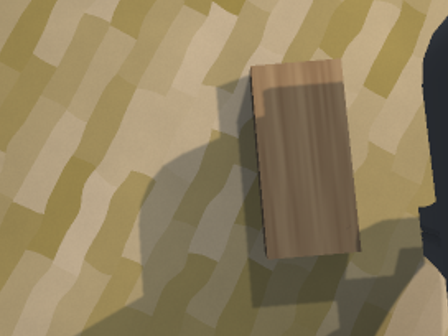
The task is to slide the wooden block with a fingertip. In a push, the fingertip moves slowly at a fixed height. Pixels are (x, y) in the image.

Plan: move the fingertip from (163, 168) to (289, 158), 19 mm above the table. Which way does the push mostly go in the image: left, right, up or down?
right

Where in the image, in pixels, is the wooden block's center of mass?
(301, 157)

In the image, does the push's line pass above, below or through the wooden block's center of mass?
Through it

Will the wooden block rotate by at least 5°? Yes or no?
No
